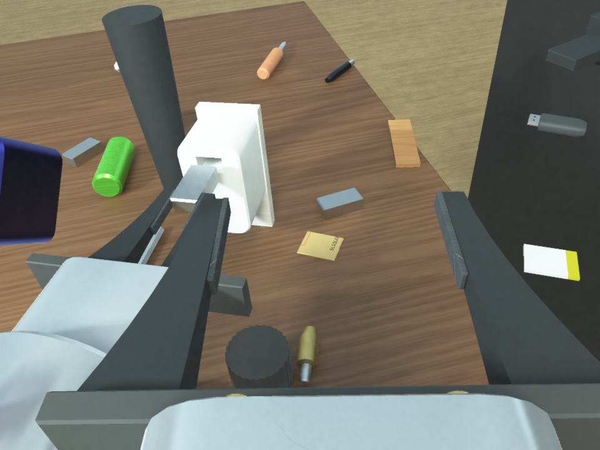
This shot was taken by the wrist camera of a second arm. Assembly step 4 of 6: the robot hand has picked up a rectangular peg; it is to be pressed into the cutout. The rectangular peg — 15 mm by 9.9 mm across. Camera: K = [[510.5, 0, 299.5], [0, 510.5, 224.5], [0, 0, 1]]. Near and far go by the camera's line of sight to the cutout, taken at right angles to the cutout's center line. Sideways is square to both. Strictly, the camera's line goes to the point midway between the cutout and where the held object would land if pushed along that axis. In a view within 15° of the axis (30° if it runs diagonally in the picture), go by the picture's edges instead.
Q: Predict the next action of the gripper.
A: It's lined up and straight, so push it straight in.

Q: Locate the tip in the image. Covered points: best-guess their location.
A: (205, 171)

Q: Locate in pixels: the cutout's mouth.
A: (210, 164)

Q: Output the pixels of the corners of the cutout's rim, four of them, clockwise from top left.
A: (195, 156), (221, 158), (224, 173), (199, 171)

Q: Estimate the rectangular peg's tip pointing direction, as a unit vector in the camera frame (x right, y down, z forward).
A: [0.21, -0.66, 0.72]

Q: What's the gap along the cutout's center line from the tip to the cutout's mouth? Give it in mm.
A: 7.0 mm

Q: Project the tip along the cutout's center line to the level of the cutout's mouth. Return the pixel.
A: (209, 164)

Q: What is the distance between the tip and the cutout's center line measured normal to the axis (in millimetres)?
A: 0.0
